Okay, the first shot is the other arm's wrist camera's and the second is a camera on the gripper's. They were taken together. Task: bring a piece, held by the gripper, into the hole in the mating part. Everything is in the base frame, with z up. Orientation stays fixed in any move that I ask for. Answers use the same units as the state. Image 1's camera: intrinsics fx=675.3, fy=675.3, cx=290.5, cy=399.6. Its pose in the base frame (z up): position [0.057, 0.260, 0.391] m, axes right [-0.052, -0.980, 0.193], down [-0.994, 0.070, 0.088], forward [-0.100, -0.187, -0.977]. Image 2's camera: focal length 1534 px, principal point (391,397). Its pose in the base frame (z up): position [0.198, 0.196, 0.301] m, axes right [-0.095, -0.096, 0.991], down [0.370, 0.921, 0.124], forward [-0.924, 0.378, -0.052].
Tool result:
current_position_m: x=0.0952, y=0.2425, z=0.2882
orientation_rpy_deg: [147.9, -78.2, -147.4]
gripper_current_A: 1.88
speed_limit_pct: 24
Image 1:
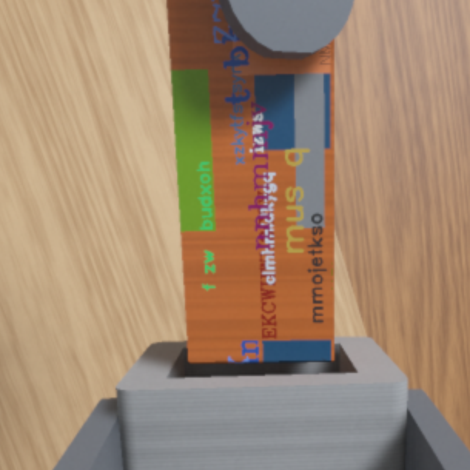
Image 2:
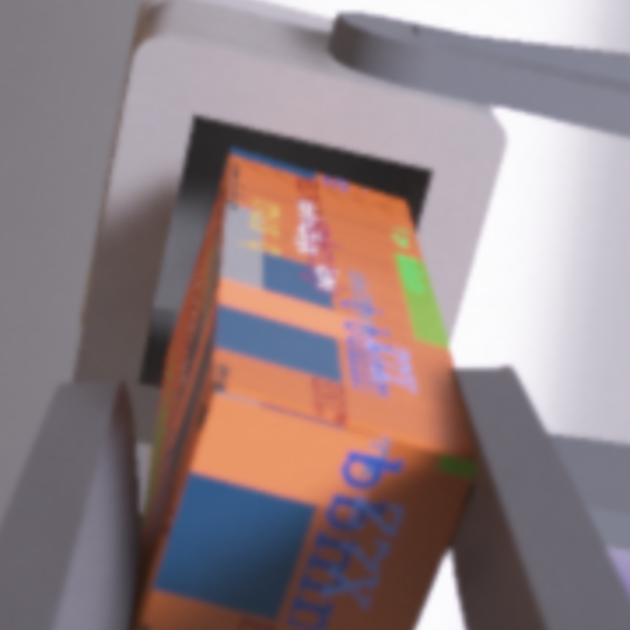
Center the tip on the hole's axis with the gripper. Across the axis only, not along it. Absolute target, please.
x=0.0952, y=0.2430, z=0.2881
